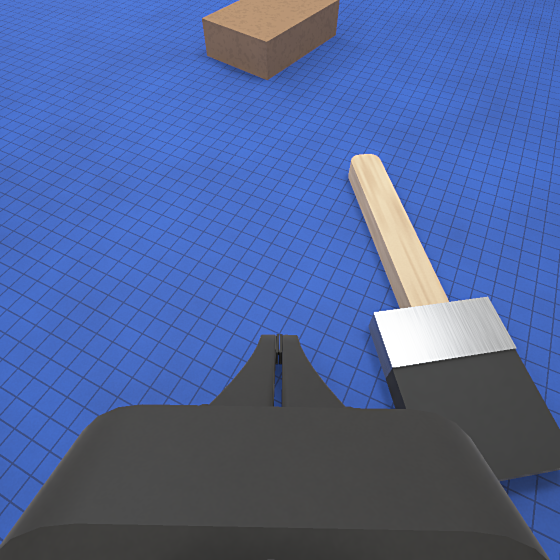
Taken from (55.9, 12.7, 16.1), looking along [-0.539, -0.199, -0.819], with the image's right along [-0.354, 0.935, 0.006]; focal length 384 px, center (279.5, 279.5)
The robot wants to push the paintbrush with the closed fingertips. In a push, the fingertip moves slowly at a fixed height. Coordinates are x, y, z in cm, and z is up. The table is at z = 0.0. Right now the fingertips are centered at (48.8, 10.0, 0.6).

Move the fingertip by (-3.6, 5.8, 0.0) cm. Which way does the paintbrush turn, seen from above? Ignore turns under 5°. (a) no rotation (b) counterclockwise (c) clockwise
a
